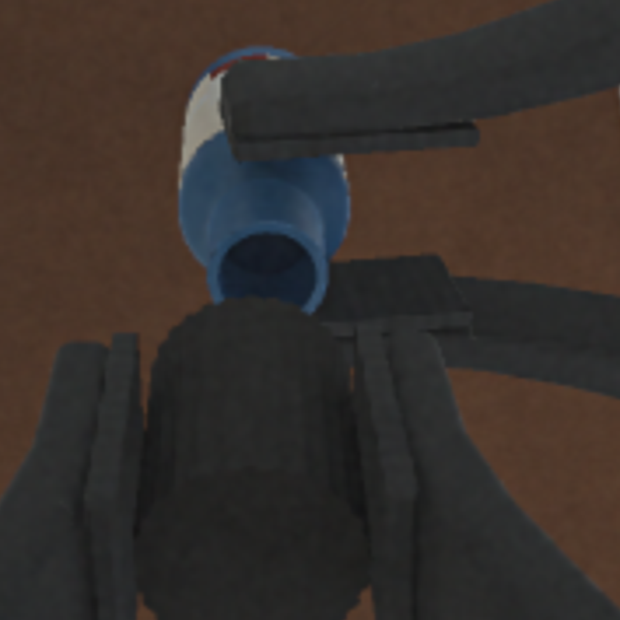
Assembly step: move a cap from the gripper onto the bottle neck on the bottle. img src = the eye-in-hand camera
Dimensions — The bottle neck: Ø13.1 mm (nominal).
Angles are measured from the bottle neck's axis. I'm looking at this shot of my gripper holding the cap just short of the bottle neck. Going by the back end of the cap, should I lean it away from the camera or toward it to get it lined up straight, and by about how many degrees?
Toward the camera, 3.1°
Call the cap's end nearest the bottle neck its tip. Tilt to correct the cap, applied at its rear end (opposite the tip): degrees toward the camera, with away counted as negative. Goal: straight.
3.1°
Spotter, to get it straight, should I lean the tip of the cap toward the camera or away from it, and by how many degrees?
Away from the camera, 3.1°
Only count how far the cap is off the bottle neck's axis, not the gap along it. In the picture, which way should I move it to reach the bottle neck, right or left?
right
